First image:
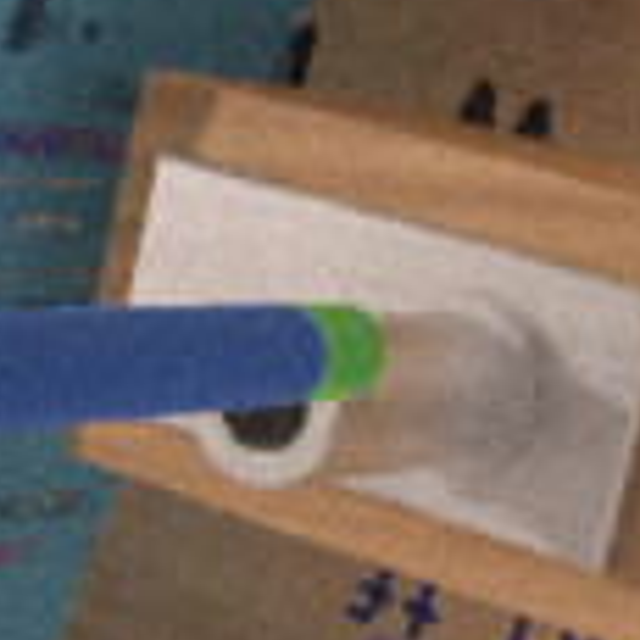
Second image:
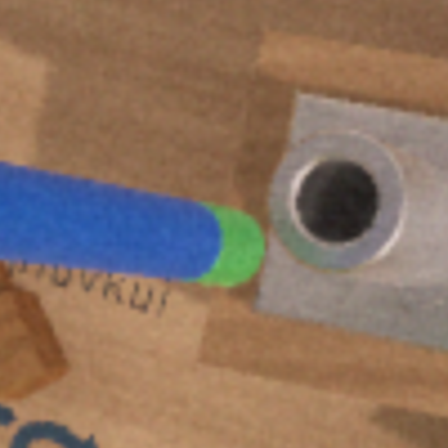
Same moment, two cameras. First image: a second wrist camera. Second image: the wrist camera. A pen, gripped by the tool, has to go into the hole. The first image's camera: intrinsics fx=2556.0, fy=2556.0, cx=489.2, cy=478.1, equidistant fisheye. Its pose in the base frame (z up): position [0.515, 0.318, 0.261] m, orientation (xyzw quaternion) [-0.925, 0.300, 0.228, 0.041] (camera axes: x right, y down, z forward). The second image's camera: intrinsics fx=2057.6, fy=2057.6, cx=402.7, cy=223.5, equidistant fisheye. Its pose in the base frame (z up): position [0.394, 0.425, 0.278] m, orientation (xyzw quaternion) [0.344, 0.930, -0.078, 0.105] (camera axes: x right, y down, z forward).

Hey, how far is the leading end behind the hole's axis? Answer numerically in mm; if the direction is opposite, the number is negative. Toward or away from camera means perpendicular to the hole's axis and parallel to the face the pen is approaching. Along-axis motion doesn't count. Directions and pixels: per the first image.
-9.9
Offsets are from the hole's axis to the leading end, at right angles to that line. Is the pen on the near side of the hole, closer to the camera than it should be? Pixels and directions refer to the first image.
Yes
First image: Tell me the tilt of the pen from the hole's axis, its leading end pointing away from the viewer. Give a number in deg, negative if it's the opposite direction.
4
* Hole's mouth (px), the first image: [260, 400]
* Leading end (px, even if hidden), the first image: [346, 350]
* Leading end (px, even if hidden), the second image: [232, 248]
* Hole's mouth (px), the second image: [335, 200]
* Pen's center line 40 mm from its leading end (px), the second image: [32, 216]
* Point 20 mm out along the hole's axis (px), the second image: [271, 181]
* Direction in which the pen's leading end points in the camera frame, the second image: [0.31, 0.07, 0.95]
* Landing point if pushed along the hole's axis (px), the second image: [242, 249]
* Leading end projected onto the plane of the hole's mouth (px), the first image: [366, 350]
